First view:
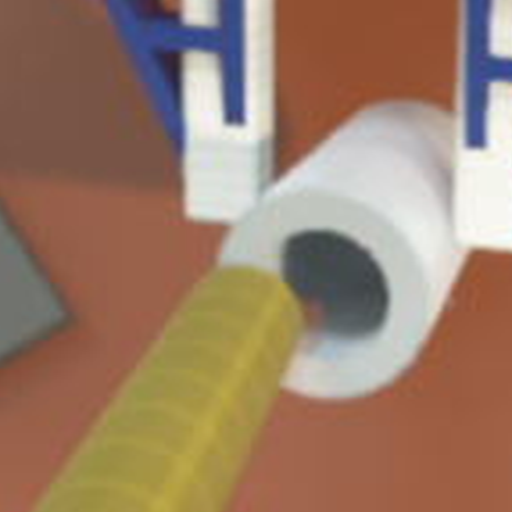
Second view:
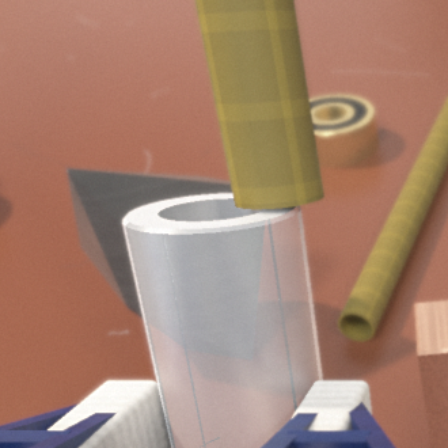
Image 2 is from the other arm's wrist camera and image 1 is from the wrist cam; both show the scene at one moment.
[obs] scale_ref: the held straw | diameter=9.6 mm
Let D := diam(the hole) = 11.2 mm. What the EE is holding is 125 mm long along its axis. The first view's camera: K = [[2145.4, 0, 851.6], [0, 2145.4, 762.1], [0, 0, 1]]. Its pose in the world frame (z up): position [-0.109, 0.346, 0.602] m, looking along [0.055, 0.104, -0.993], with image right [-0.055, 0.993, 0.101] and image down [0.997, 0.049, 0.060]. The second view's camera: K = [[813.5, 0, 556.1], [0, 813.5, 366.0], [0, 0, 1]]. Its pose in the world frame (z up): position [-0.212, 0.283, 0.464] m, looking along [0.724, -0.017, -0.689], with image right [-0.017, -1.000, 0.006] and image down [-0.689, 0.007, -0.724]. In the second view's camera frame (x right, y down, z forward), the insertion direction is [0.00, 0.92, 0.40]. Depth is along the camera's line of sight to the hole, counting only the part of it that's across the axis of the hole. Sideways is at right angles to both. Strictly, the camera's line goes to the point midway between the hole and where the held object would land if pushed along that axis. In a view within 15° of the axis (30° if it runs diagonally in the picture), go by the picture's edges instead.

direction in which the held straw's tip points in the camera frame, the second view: [0.05, 0.92, 0.38]
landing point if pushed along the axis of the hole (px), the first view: (245, 320)
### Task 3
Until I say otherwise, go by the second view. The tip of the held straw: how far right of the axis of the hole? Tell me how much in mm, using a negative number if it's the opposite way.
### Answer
+7
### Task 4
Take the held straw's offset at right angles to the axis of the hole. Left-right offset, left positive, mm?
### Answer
-7 mm
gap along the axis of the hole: 0 mm
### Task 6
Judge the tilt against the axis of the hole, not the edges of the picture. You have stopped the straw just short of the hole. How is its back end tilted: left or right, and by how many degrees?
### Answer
Left, 2°
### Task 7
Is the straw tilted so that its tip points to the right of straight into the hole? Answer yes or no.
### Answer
yes
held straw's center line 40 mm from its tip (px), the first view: (164, 458)
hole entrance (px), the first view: (322, 295)
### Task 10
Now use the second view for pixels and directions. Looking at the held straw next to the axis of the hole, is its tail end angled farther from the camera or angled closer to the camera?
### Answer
farther
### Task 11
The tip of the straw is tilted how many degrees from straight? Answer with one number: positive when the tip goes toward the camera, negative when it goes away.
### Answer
+2°
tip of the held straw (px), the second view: (280, 200)
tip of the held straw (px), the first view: (244, 321)
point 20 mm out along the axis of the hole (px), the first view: (283, 347)
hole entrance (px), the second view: (214, 209)
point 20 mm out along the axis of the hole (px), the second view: (179, 8)
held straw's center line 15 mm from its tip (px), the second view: (255, 56)
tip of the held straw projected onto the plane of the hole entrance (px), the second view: (280, 204)
